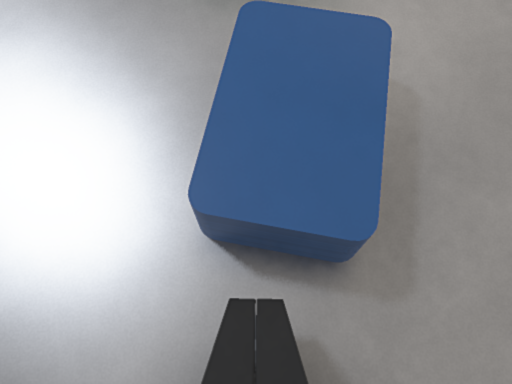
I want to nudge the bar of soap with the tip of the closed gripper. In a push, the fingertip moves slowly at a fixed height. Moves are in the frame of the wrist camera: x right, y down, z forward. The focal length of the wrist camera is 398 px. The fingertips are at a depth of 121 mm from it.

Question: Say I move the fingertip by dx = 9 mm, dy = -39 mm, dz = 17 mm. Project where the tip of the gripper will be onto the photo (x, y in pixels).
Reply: [281, 200]

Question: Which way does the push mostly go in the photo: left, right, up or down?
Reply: up

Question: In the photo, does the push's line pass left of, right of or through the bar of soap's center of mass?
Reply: Through it

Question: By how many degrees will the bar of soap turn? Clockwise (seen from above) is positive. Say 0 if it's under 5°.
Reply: 0
